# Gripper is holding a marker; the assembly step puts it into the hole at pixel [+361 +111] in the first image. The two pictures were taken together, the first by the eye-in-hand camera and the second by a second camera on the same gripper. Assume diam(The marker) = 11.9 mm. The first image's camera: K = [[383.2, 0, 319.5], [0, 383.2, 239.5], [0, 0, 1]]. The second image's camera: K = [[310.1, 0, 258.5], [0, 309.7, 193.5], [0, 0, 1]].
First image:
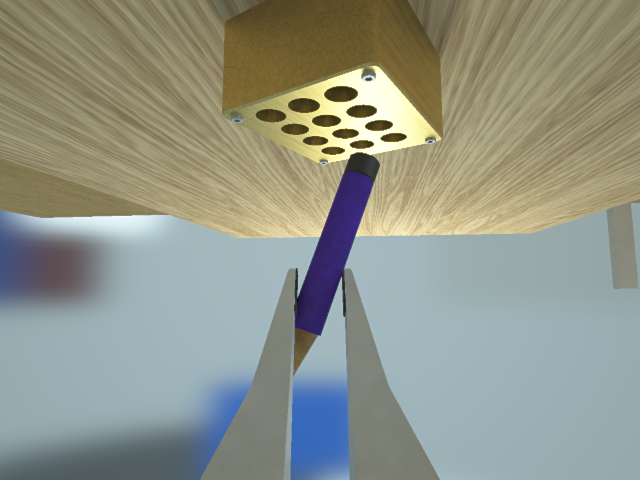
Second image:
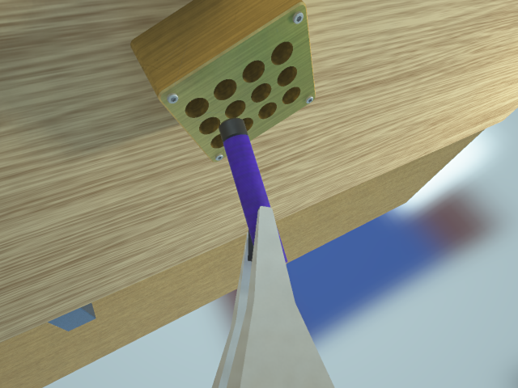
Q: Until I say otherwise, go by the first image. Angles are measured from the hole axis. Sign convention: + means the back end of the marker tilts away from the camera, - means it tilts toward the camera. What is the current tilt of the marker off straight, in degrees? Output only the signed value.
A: -8

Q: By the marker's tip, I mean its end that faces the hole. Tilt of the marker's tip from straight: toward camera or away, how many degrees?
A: Away, 8°

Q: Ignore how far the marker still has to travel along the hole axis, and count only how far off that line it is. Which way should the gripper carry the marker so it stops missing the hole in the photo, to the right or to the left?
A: It should carry it to the left.

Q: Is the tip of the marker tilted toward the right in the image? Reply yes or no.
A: yes

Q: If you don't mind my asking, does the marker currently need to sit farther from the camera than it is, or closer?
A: farther
